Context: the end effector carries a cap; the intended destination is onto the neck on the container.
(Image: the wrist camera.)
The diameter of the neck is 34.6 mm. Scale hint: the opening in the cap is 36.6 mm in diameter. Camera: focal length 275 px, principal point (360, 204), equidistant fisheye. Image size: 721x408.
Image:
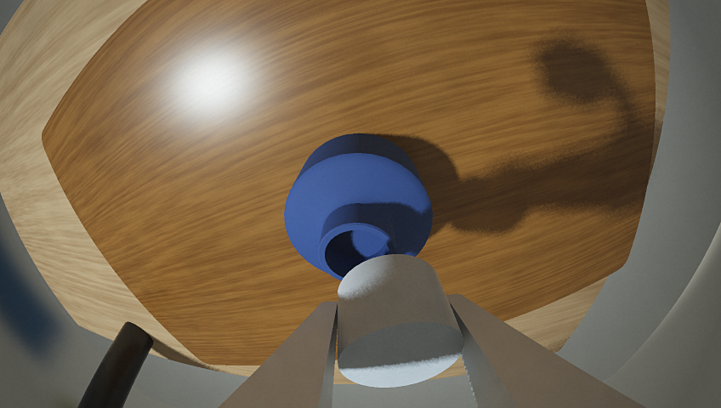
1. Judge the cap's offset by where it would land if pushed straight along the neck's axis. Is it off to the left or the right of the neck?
right

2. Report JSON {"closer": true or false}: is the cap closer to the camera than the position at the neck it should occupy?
{"closer": false}

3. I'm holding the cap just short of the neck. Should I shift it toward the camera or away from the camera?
I should shift it toward the camera.

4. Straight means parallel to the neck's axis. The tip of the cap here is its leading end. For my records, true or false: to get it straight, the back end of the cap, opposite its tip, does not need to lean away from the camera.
False

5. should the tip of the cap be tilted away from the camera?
no

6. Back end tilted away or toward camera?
toward

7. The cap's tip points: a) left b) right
a

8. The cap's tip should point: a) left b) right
b
